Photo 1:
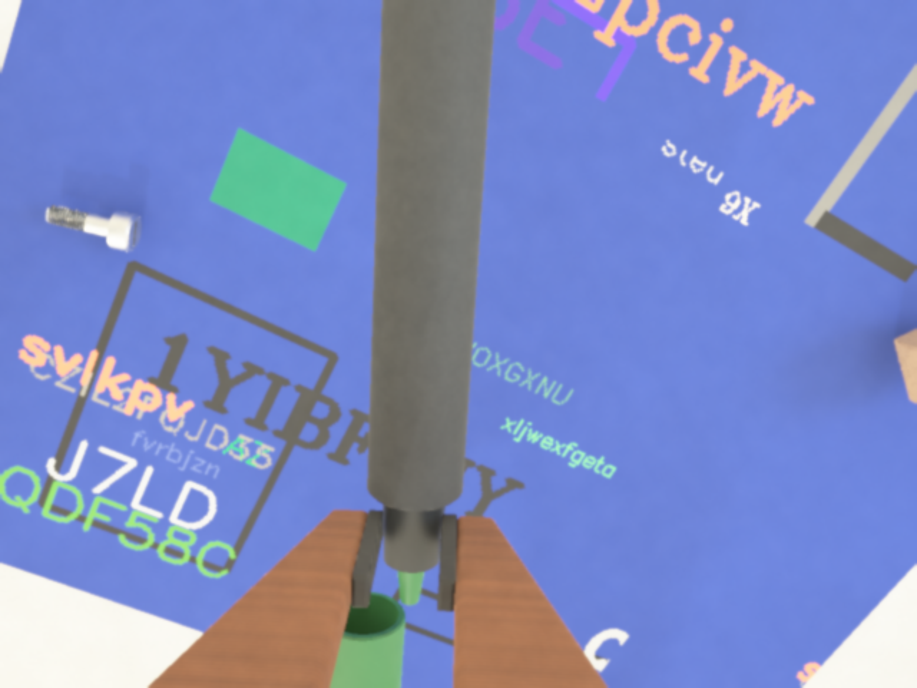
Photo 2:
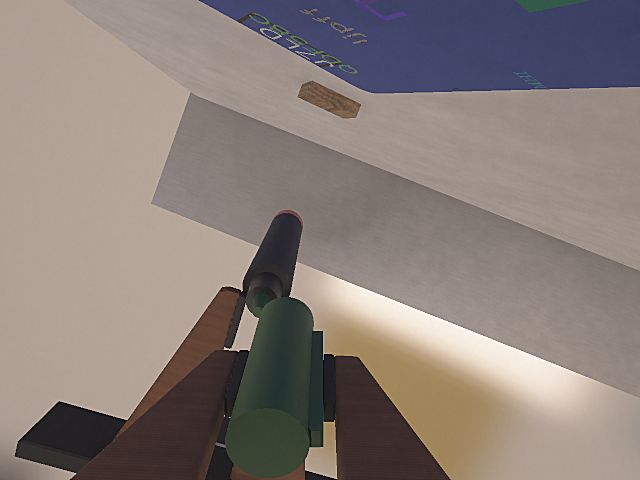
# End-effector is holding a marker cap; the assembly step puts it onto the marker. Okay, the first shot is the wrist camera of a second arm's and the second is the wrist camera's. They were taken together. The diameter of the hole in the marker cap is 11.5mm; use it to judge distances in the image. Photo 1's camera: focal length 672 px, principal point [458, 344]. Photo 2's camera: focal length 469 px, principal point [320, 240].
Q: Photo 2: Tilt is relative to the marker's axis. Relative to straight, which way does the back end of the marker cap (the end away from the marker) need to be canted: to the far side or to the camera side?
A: Camera side
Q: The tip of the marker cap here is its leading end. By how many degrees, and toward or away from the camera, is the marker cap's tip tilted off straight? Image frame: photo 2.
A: 3.1 degrees, toward the camera.
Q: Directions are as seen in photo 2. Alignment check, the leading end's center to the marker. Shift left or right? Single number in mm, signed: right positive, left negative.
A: -7.6
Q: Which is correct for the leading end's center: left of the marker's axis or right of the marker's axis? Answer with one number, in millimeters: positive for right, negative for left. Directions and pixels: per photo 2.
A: 7.6
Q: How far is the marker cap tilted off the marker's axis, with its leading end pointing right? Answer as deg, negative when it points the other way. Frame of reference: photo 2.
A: -0.7
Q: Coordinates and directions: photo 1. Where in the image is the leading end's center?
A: [363, 613]
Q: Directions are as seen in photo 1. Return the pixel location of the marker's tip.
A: [409, 599]
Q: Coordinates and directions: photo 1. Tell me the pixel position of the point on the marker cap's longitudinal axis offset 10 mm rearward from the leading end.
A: [360, 667]
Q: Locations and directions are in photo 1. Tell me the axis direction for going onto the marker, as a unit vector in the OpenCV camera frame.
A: [0.06, -0.97, -0.24]
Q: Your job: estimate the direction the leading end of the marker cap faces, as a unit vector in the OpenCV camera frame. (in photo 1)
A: [0.08, -0.98, -0.19]
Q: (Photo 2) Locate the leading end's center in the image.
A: [286, 321]
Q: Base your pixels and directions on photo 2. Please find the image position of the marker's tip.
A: [258, 312]
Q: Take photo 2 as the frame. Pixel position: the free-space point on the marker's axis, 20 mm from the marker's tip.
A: [246, 348]
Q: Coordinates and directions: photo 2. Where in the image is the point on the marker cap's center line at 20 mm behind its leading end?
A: [279, 365]
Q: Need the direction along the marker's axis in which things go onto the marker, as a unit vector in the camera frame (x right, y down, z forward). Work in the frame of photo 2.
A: [0.00, -0.24, 0.97]
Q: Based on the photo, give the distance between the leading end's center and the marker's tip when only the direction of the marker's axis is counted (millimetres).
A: 4.3
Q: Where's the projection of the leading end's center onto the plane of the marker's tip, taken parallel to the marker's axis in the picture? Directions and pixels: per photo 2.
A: [287, 314]
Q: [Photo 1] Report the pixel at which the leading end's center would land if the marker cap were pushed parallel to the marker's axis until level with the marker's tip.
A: [364, 590]
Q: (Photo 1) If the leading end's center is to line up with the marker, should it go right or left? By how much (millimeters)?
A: 7.3 mm right
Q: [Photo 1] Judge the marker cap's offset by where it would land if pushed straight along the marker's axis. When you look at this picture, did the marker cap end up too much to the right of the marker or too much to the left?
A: left
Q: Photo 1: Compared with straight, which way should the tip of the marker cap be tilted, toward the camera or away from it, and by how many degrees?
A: Toward the camera, 3.0°
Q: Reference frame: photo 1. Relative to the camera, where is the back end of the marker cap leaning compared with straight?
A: Toward the camera
